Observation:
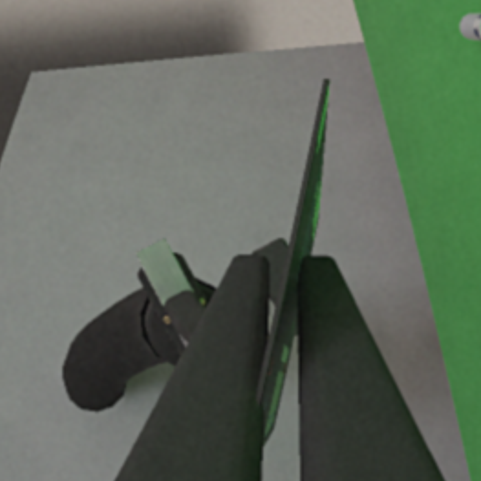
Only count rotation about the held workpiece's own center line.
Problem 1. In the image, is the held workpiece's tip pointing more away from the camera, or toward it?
away
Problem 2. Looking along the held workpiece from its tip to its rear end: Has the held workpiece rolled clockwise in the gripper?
no
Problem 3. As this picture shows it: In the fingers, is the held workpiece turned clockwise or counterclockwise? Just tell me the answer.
clockwise
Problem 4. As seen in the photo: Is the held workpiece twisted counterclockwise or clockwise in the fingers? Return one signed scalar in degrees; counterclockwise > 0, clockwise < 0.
-11
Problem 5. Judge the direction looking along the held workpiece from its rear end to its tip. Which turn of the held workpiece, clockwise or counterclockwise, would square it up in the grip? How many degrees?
counterclockwise, 11 deg
